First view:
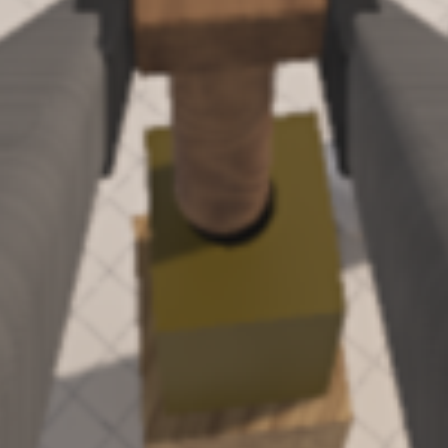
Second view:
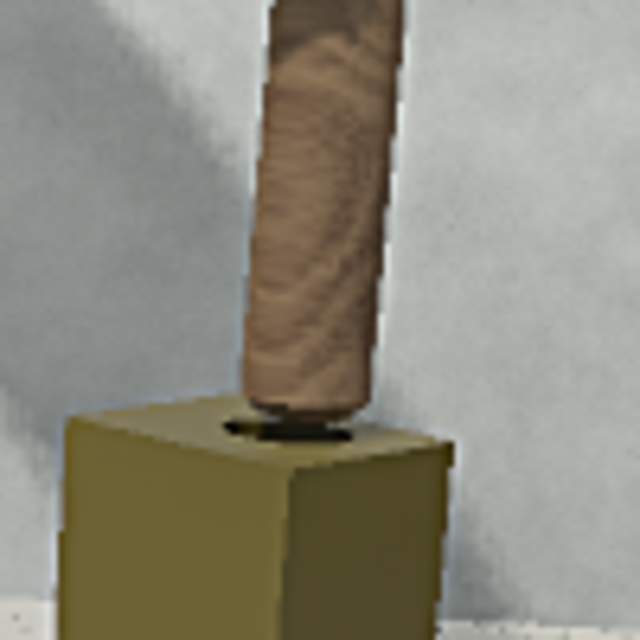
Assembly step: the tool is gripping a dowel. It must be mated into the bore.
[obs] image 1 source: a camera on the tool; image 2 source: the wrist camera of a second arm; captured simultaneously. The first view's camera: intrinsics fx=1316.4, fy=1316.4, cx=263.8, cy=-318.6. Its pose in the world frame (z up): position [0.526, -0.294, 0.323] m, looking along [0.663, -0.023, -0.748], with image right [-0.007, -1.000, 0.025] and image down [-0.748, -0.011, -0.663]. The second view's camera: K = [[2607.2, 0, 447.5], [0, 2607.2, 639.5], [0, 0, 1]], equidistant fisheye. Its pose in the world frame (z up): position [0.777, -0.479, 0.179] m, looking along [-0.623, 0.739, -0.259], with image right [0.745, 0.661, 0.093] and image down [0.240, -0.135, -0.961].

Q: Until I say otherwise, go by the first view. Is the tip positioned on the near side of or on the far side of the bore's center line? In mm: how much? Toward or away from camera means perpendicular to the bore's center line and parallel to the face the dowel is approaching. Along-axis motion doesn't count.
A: Far side, 0.7 mm
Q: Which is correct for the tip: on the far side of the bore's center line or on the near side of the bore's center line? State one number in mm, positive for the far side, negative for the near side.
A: 0.7
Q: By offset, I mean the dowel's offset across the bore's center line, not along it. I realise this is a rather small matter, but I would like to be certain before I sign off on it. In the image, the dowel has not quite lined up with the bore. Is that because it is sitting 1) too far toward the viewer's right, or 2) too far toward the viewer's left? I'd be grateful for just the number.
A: 2
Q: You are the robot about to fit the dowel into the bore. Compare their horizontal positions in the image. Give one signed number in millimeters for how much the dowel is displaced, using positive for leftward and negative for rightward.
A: +1.2 mm
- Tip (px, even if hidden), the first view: (221, 189)
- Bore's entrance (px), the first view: (229, 199)
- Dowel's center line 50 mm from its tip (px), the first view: (222, 28)
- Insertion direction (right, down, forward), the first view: [-0.02, 0.66, 0.75]
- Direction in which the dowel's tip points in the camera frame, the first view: [-0.02, 0.66, 0.75]
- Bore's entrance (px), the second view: (288, 431)
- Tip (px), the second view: (303, 412)
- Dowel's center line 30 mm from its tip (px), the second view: (329, 114)
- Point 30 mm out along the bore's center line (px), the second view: (313, 133)
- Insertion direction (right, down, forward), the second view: [-0.09, 0.96, 0.26]
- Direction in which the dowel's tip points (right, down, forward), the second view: [-0.09, 0.96, 0.26]
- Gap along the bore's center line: 2.0 mm
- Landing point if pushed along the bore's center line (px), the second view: (302, 431)
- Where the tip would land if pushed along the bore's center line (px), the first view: (221, 194)
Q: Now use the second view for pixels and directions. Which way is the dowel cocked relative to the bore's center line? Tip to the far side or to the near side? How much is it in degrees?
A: 0°
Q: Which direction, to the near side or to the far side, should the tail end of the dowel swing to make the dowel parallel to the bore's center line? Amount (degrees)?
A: 0°
